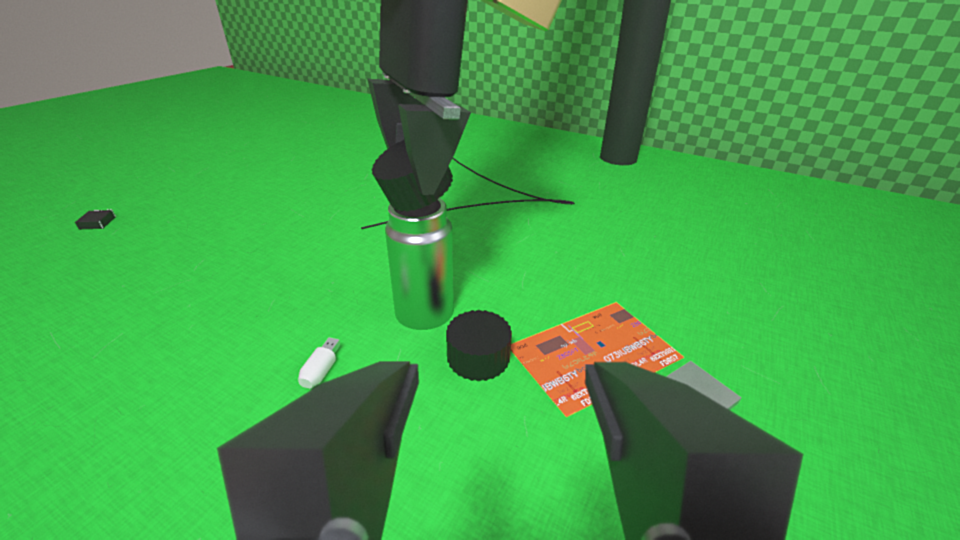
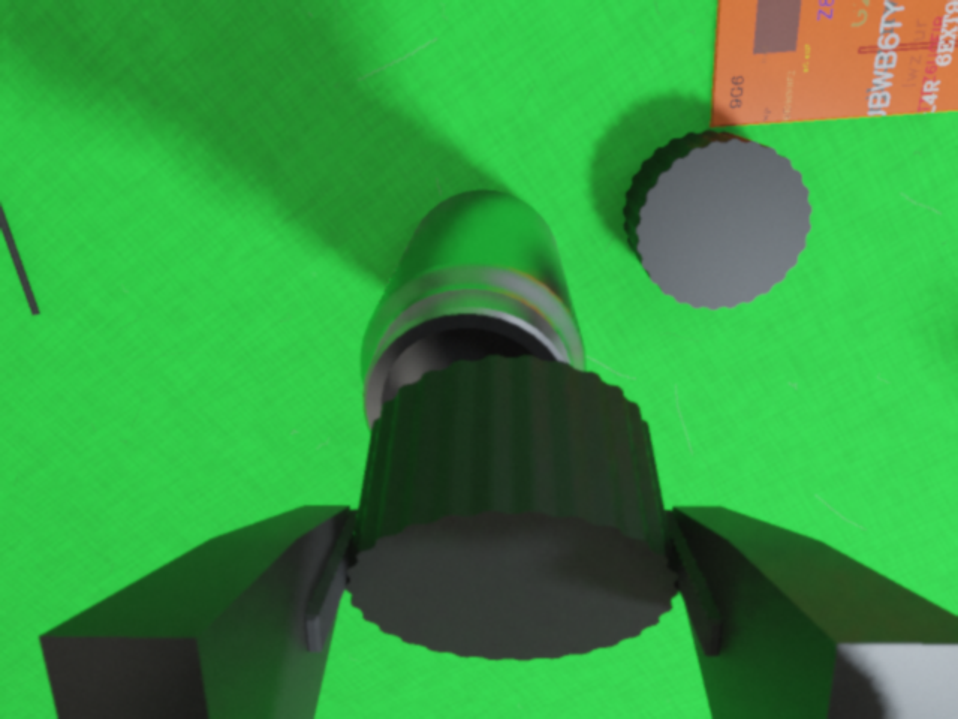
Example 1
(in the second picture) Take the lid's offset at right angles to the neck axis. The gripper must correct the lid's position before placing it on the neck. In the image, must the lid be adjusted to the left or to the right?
To the left
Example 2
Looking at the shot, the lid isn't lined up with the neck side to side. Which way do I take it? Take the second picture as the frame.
Left
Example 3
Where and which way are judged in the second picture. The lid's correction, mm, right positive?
-7.2 mm
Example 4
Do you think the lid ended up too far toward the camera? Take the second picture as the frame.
Yes
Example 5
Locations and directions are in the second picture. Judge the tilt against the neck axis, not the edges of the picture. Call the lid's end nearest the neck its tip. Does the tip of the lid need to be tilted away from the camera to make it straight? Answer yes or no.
yes
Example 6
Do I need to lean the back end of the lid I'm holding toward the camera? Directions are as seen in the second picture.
Yes.
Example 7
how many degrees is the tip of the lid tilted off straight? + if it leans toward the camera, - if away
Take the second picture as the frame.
+22°
